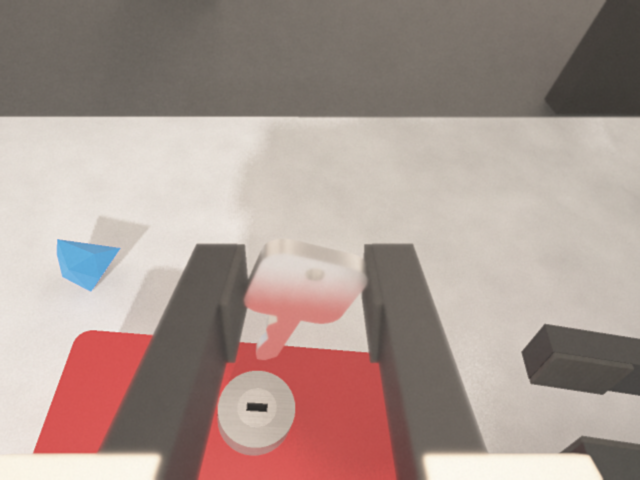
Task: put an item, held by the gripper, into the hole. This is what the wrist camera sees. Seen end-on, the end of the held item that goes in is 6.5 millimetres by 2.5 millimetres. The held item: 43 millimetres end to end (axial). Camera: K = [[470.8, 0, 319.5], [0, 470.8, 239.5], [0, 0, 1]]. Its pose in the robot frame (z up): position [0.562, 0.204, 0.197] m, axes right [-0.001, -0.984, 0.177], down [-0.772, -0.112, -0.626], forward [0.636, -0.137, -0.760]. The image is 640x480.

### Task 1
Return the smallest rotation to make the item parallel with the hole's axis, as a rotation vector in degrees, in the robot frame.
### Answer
[-11, -1, 0]
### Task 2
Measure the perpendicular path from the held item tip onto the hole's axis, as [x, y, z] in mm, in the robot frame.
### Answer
[1.4, -1.9, 0.0]
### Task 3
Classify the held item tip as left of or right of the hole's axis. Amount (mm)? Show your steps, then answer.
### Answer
Leading end at [261, 354], hole at [257, 407]
Gap along the axis ≈ 40.5 mm
Pushed straight in, it lands at [250, 411]
Its miss has a component of 5.5 px left
Scale that way ≈ 3.16 px/mm
Offset = 5.5 / 3.16 = 1.7 mm
So: left, 1.7 mm
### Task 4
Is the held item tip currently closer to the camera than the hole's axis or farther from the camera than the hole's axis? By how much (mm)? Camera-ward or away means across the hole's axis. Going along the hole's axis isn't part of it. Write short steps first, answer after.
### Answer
Leading end at [261, 354], hole at [257, 407]
Gap along the axis ≈ 40.5 mm
Pushed straight in, it lands at [250, 411]
Its miss has a component of 5.1 px closer to the camera
Scale that way ≈ 3.17 px/mm
Offset = 5.1 / 3.17 = 1.6 mm
So: closer, 1.6 mm
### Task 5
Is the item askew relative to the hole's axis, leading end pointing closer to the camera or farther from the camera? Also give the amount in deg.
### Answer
closer, 2°
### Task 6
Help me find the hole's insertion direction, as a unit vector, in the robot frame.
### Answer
[0.00, 0.00, -1.00]
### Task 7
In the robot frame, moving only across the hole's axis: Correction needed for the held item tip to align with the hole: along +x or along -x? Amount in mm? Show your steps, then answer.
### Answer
Move right ≈ 1.8 mm, along [-0.11, -0.99, 0.00]
Move farther from the camera ≈ 1.6 mm, along [0.99, -0.11, 0.00]
x: 1.8 × -0.11 + 1.6 × 0.99 = 1.4 mm
So: +x, 1.4 mm
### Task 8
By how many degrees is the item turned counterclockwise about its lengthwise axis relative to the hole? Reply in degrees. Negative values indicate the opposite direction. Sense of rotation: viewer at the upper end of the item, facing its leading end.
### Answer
0
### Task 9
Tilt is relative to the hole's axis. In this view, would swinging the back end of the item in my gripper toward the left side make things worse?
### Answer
No
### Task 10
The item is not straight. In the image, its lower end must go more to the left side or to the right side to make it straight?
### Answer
right
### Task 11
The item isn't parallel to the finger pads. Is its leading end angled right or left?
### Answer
left
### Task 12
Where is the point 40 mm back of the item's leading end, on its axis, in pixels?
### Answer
[316, 264]
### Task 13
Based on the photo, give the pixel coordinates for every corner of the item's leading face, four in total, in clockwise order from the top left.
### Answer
[257, 349], [265, 350], [264, 360], [256, 359]
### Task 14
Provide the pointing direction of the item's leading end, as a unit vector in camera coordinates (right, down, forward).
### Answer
[-0.35, 0.60, 0.71]
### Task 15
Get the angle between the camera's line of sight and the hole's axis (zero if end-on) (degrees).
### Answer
20°
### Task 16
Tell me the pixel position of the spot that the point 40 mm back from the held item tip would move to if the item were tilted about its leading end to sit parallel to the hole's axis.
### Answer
[278, 260]
